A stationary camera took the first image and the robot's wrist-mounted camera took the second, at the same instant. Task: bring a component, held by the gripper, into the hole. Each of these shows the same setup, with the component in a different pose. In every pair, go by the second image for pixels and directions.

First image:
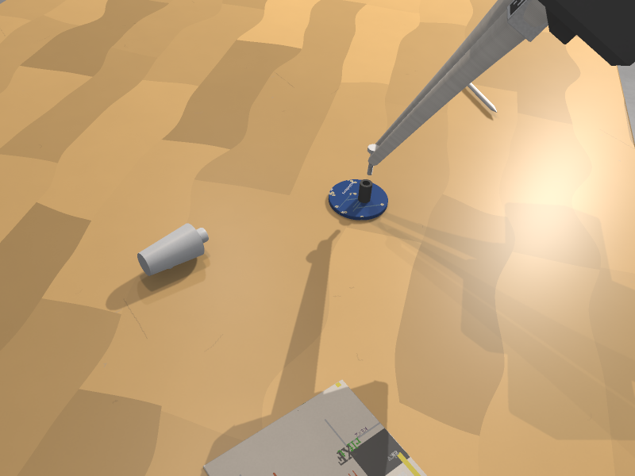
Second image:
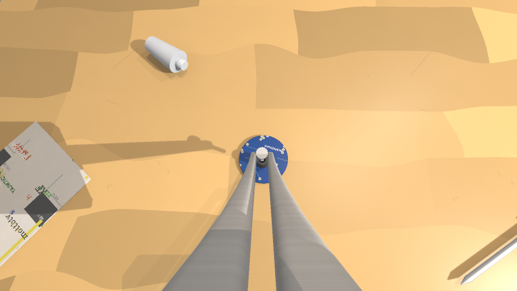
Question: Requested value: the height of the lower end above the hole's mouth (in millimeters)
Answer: 7.0 mm

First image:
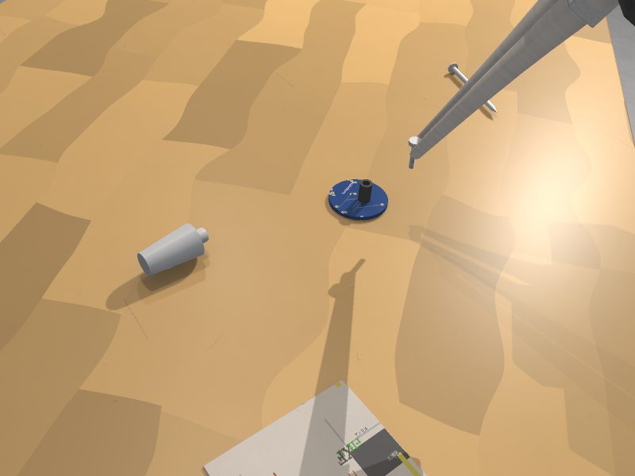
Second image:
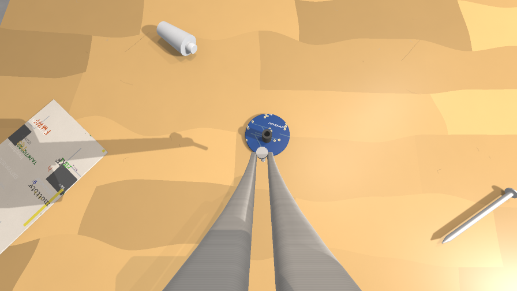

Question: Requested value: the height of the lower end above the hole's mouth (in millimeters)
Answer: 18.8 mm

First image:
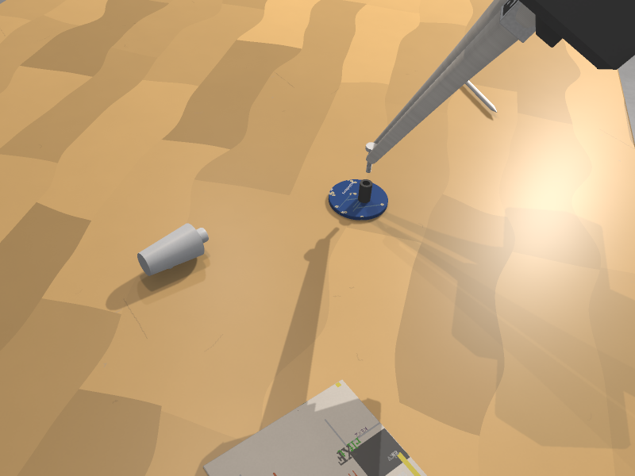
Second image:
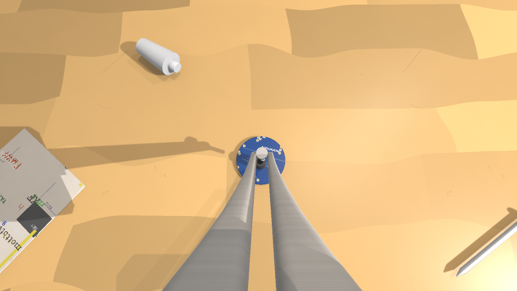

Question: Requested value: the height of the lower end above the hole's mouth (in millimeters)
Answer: 7.1 mm

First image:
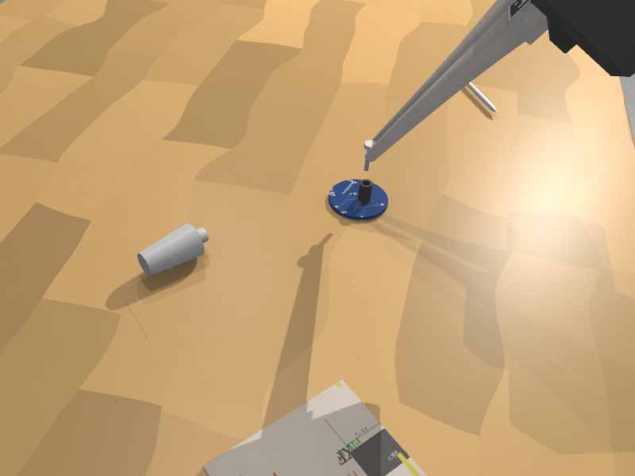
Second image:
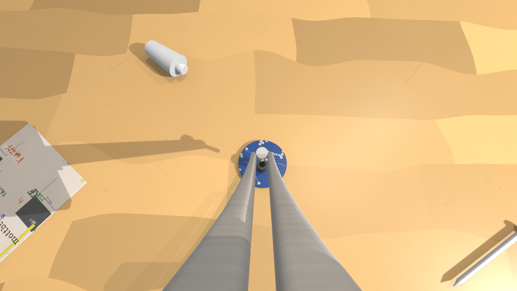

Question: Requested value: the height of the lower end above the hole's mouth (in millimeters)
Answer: 9.8 mm

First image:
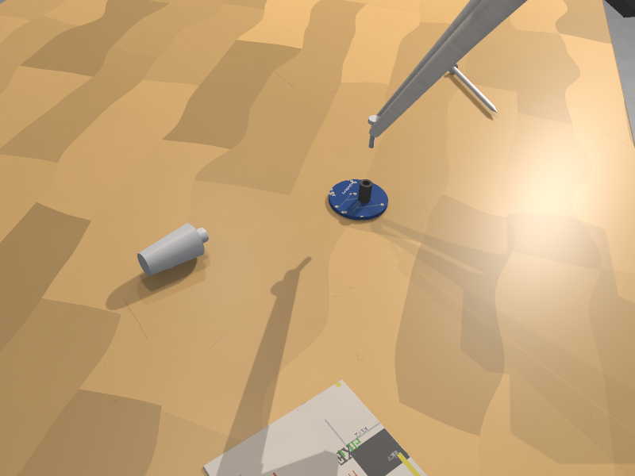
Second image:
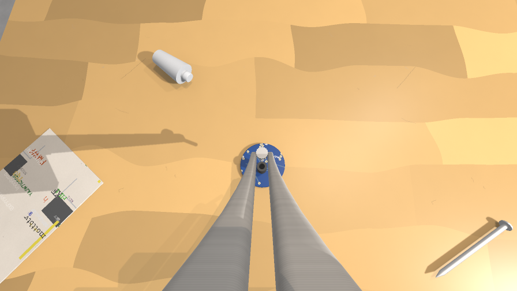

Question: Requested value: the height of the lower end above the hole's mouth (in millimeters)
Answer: 25.7 mm
